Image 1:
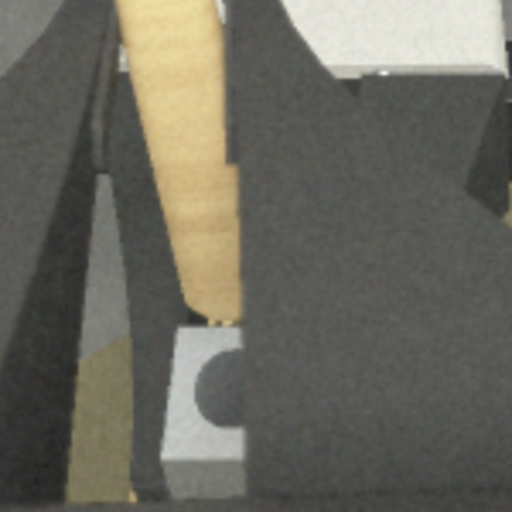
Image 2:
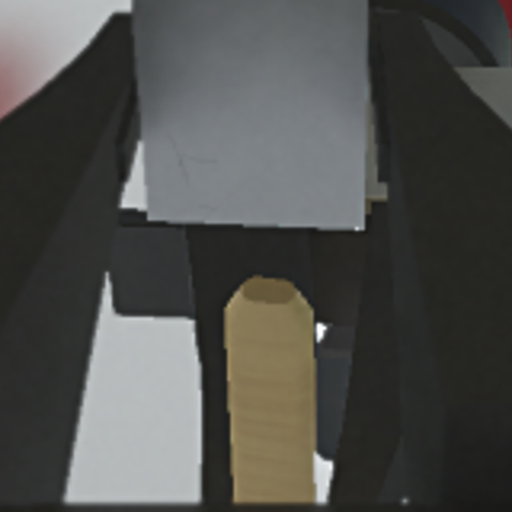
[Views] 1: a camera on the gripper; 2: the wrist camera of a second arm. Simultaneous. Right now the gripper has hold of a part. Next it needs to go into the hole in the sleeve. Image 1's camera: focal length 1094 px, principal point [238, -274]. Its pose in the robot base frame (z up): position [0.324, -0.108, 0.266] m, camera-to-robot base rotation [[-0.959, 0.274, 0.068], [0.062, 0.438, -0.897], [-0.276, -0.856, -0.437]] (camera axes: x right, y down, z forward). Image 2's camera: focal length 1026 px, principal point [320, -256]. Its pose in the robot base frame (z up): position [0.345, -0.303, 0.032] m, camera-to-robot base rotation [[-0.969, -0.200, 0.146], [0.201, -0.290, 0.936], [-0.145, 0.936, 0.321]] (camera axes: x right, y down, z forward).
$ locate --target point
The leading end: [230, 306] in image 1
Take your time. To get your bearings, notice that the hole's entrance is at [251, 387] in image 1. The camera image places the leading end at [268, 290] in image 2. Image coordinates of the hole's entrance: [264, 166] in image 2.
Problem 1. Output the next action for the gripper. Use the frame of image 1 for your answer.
Roll the part 5 deg clockwise, as seen from its back end. Then slide it straight in.
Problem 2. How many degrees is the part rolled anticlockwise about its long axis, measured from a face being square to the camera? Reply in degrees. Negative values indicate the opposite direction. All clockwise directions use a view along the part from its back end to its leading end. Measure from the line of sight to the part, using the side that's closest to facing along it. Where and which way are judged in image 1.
-11
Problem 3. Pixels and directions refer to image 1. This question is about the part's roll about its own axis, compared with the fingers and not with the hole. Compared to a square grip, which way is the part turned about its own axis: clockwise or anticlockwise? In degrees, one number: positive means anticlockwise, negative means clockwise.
0
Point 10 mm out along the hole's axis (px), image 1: [241, 345]
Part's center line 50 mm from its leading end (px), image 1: [171, 25]
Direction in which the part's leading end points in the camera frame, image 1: [0.13, 0.87, 0.48]
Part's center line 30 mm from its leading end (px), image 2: [273, 461]
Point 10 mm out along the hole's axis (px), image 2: [266, 233]
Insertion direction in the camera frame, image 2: [0.00, -0.94, -0.33]
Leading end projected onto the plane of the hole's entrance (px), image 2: [265, 160]
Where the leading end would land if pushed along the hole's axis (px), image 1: [250, 394]
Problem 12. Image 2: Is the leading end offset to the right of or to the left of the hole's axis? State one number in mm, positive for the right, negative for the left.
0
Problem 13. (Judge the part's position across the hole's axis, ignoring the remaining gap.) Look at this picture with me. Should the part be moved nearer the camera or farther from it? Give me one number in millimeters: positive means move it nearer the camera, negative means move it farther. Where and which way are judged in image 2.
+1 mm
